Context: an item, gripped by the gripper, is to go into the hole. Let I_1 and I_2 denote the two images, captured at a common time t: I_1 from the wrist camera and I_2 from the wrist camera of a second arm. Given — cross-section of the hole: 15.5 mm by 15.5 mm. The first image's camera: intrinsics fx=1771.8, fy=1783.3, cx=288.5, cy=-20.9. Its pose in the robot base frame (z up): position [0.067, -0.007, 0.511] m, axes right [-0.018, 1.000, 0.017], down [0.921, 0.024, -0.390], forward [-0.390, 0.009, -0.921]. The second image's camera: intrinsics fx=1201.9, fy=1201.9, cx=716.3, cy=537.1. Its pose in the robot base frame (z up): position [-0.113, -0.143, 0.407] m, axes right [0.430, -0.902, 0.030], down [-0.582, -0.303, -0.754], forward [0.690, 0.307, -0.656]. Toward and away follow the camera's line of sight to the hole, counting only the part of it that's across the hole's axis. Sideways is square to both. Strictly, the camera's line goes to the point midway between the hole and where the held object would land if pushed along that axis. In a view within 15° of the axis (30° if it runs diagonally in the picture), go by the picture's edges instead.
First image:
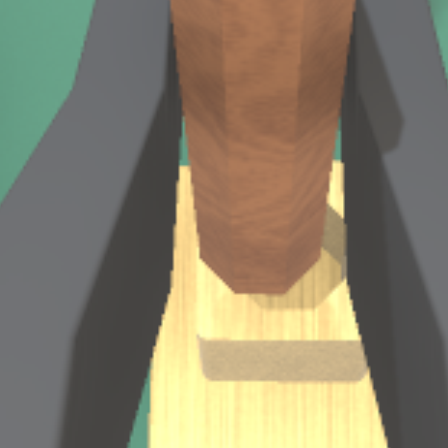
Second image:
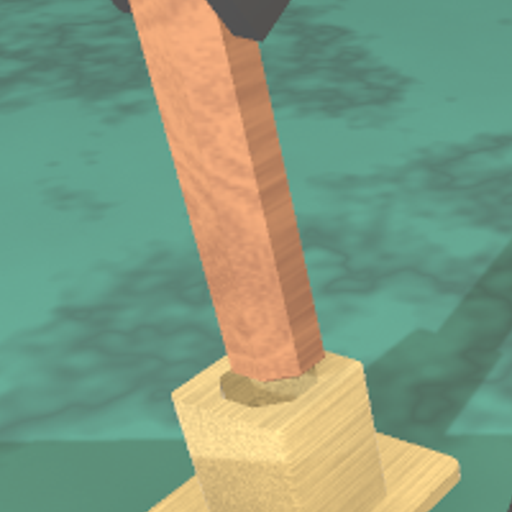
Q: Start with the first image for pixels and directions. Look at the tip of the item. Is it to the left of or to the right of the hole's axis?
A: Left
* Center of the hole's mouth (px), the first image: (287, 248)
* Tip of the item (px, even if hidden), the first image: (260, 236)
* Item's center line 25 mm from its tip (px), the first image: (260, 178)
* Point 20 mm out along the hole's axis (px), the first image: (290, 205)
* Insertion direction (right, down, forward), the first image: [-0.02, 0.39, 0.92]
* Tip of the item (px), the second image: (278, 358)
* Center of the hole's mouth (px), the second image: (268, 379)
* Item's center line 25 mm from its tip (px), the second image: (244, 217)
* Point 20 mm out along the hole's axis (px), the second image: (241, 273)
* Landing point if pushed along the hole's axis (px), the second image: (285, 385)
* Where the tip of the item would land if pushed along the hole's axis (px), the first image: (260, 247)

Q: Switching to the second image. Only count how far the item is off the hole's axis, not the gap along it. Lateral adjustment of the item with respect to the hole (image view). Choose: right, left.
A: Left
